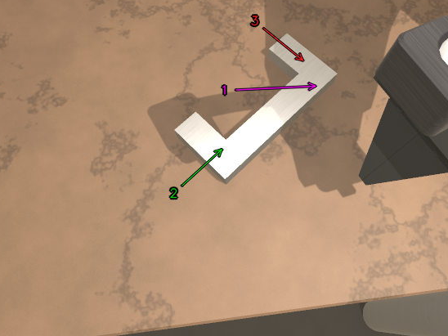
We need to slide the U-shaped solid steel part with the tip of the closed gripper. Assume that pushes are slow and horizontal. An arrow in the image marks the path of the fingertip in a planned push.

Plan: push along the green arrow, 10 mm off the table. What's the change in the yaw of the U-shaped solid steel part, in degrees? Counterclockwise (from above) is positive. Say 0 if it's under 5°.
0
